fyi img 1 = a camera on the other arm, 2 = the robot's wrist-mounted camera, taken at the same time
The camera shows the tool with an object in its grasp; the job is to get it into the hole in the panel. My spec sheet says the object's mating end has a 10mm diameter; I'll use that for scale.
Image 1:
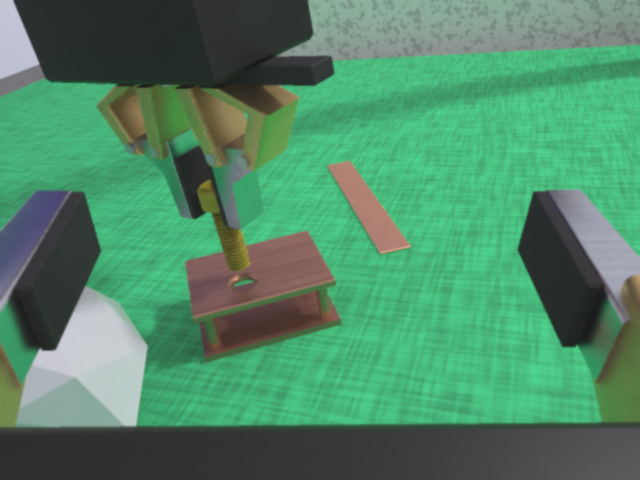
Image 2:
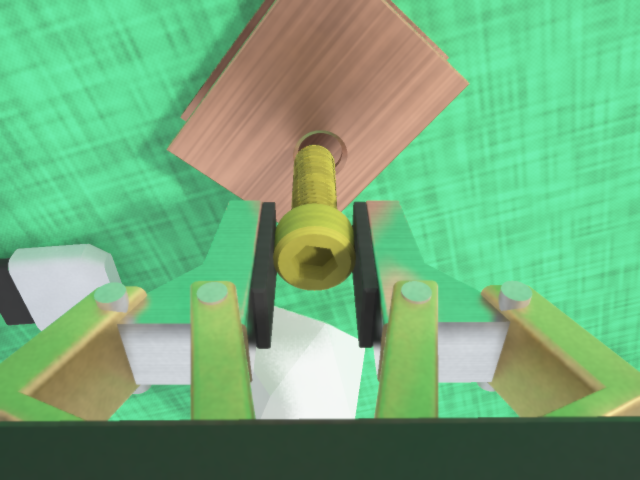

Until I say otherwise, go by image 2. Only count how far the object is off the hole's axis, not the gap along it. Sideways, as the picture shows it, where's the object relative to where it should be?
Too far left
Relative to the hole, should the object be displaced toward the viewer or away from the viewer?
Away from the viewer
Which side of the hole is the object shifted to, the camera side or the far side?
The camera side, 1.9 mm.
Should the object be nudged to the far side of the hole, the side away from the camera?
Yes
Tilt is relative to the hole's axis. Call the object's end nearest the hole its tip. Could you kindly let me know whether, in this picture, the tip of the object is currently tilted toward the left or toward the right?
The tip is tilted toward the right.
